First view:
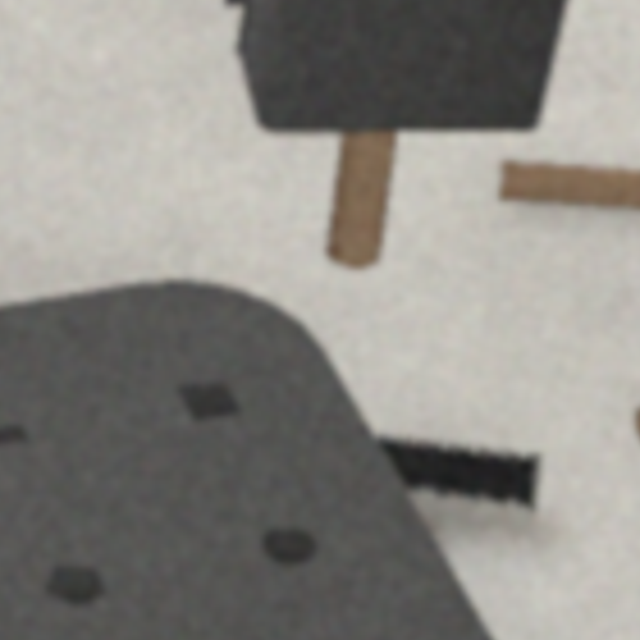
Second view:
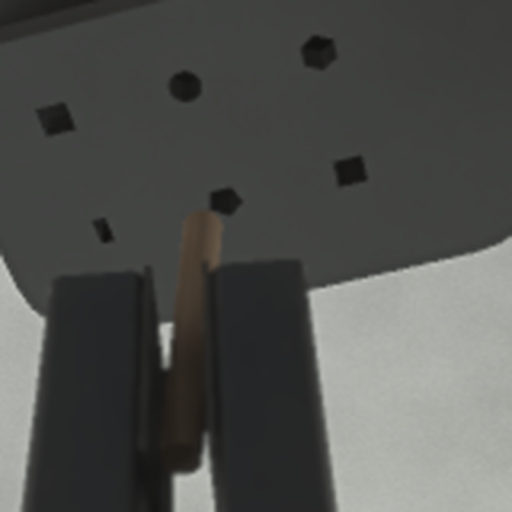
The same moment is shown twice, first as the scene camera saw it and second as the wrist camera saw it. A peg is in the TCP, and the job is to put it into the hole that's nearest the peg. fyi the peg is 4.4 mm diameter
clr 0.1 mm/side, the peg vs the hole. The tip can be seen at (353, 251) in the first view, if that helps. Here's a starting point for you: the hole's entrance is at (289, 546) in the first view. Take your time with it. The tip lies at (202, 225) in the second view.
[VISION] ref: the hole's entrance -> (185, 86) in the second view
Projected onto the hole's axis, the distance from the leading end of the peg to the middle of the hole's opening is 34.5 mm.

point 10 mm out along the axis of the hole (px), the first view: (304, 457)
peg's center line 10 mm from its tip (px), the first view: (367, 148)
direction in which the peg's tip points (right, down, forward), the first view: [-0.05, 0.79, 0.62]
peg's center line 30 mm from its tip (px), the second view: (185, 400)
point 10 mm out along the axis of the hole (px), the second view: (183, 123)
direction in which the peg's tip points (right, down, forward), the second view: [0.00, -0.68, 0.73]
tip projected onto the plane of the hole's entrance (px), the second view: (207, 83)
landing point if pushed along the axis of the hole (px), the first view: (299, 571)

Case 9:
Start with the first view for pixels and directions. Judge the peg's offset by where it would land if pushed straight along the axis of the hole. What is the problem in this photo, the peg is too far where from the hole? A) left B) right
B

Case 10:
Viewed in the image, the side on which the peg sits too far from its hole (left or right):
Right

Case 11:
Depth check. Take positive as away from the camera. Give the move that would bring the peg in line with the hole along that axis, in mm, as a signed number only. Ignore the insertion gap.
+2.8

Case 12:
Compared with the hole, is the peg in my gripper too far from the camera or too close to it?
It's too close to the camera.
